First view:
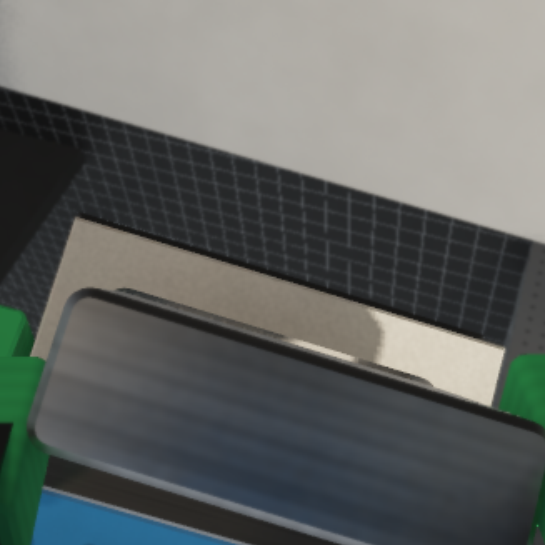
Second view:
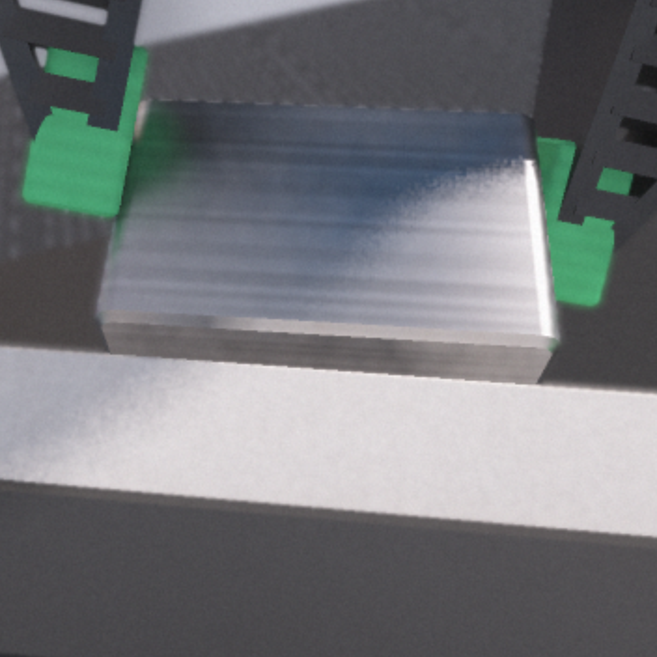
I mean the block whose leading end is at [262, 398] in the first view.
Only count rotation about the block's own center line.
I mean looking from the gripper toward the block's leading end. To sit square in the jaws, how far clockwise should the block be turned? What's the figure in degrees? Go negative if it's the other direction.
-17
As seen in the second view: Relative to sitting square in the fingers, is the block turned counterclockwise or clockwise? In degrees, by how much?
17 degrees counterclockwise
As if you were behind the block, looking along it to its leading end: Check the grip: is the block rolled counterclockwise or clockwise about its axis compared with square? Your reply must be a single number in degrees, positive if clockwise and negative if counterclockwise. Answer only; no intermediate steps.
+17
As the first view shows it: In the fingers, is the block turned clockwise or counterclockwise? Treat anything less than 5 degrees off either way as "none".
clockwise
